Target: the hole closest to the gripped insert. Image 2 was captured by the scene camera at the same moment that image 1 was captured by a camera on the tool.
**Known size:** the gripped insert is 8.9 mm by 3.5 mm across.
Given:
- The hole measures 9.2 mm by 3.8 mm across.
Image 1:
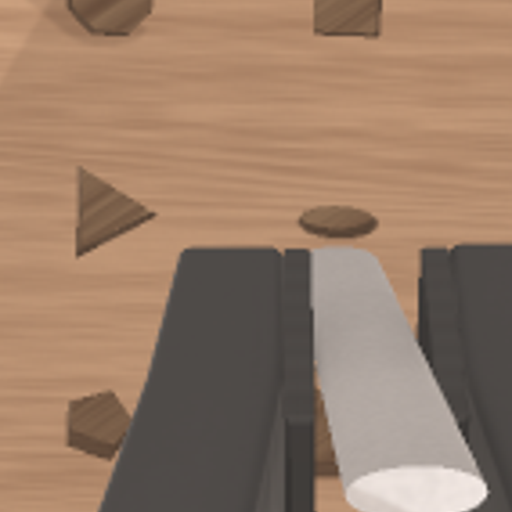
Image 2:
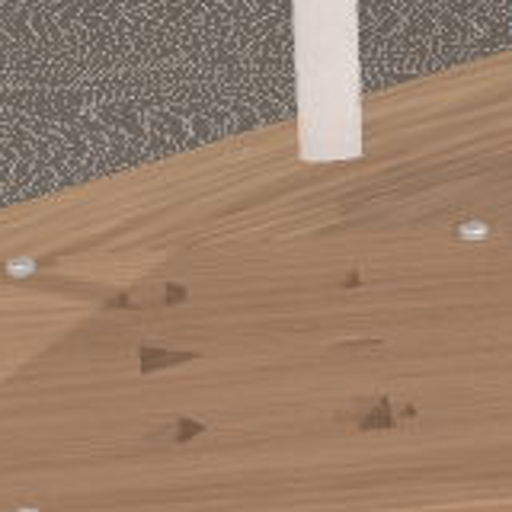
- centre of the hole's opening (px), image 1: [337, 222]
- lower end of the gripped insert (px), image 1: [335, 263]
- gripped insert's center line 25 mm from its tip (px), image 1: [352, 312]
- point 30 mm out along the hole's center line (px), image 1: [350, 268]
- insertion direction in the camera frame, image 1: [-0.01, -0.19, 0.98]
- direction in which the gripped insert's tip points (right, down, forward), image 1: [-0.03, -0.19, 0.98]
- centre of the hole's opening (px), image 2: [351, 342]
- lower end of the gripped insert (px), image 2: [330, 156]
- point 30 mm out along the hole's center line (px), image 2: [340, 140]
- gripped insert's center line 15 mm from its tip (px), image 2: [326, 49]
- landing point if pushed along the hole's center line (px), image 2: [342, 342]
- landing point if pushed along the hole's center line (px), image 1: [325, 221]
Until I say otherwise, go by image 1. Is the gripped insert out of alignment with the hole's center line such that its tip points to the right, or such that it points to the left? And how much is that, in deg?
1° left
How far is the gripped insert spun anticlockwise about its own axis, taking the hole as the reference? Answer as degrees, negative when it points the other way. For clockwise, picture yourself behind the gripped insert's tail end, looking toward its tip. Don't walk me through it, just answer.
+3
